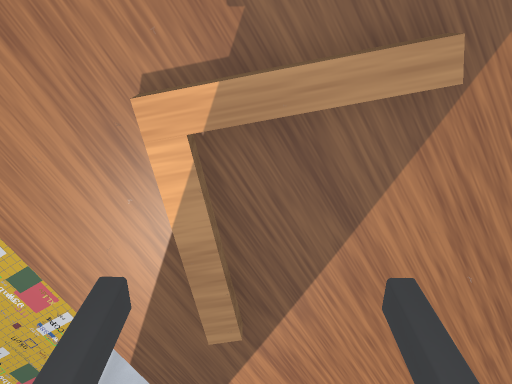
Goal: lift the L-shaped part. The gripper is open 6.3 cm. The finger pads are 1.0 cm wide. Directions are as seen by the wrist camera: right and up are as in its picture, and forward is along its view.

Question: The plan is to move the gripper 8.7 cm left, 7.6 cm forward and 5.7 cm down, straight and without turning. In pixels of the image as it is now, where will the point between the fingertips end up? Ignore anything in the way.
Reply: [65, 371]

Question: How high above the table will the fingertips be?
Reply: 5.8 cm

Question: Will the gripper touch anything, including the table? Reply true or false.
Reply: false

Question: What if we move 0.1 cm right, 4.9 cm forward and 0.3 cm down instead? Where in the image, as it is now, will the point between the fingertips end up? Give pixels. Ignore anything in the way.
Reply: [258, 264]

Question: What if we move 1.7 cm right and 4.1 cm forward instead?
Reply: [303, 260]
